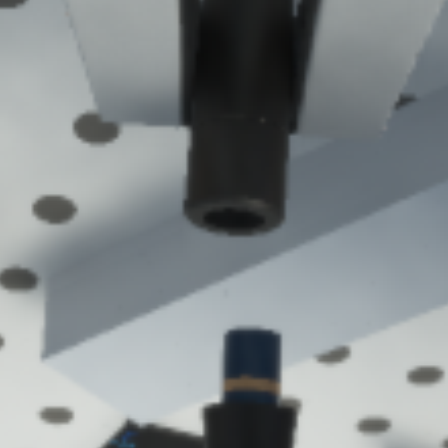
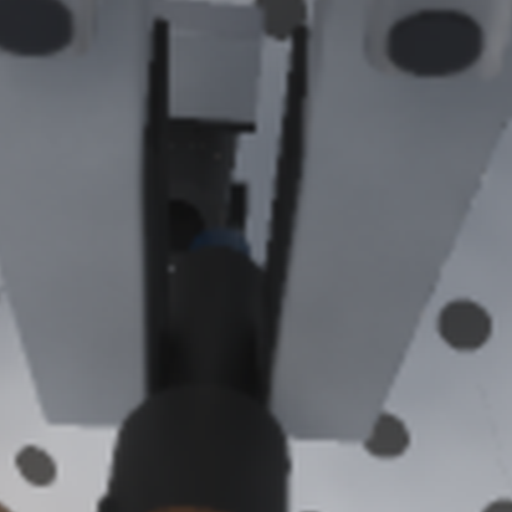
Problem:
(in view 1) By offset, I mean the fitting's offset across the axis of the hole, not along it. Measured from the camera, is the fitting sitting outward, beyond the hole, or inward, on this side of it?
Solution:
Outward

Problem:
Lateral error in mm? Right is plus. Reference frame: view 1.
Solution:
2.5 mm

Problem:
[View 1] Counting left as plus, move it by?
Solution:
2.5 mm

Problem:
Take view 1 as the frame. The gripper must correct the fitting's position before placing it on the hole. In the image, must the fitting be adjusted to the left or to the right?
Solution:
To the left
